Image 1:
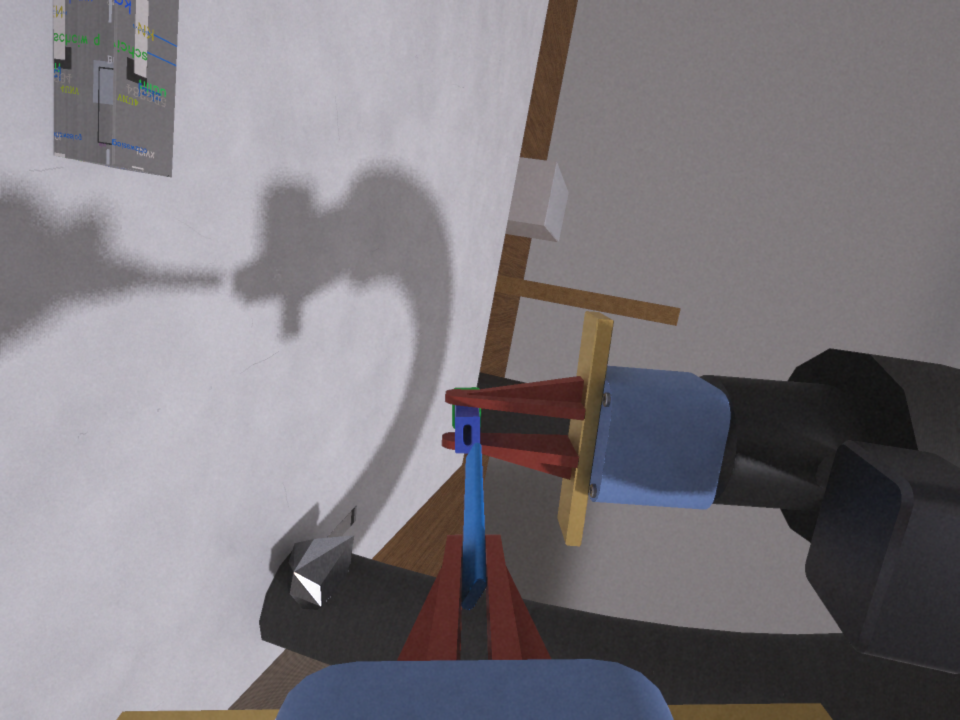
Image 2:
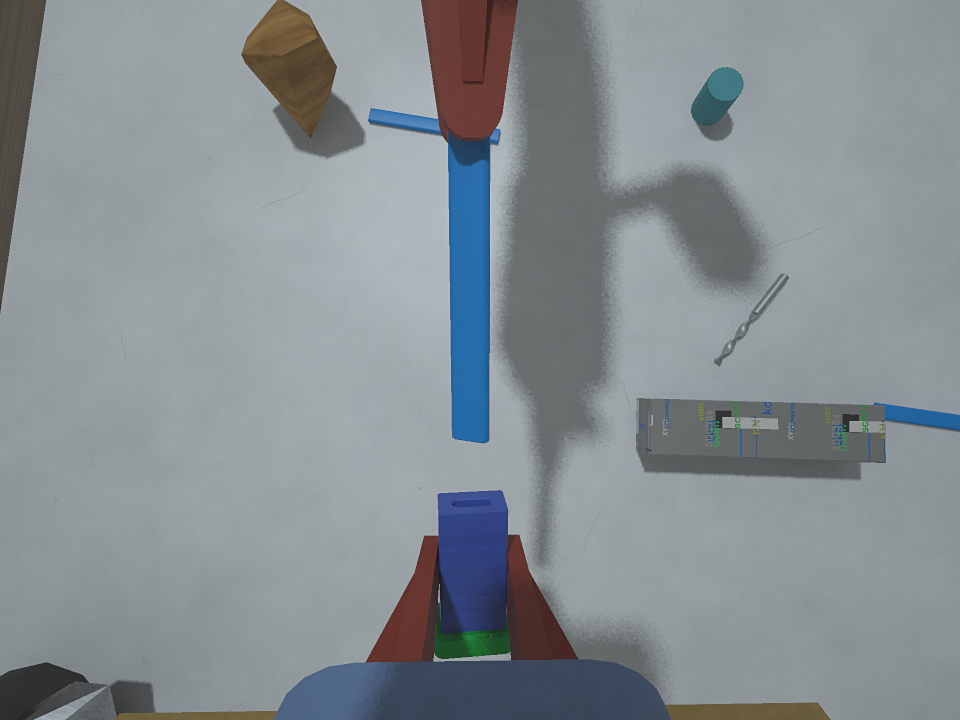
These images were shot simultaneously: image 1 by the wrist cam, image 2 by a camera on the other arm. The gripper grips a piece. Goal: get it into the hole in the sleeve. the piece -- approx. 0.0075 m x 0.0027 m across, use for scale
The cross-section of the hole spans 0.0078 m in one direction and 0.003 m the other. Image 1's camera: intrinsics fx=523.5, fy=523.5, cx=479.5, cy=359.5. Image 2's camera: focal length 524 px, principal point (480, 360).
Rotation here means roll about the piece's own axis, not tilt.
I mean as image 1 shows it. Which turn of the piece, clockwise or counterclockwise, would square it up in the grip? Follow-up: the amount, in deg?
29° counterclockwise
